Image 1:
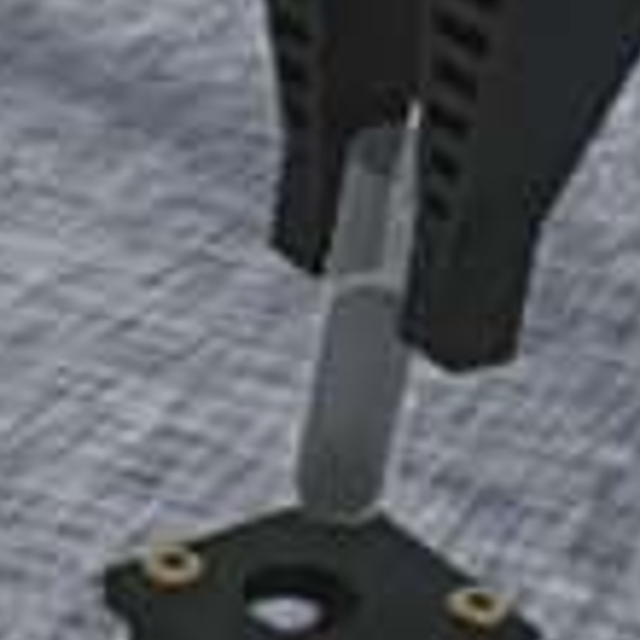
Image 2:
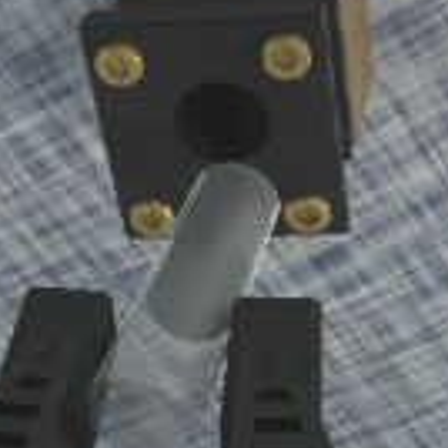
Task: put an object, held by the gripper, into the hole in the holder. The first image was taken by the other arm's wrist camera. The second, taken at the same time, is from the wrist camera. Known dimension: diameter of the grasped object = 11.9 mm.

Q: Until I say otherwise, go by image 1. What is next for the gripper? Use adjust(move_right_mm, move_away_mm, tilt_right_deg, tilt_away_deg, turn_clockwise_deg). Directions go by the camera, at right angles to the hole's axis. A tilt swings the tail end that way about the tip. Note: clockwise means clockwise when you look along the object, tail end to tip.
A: adjust(-1.7, -5.9, -1, 7, 0)
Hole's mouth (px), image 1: (301, 597)
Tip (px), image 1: (335, 495)
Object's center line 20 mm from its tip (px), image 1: (365, 354)
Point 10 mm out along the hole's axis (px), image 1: (314, 524)
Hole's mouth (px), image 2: (222, 123)
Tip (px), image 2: (237, 196)
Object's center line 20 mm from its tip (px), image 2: (200, 282)
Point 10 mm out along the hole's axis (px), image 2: (212, 162)
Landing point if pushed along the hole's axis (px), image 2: (246, 153)
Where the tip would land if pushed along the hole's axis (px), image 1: (320, 572)
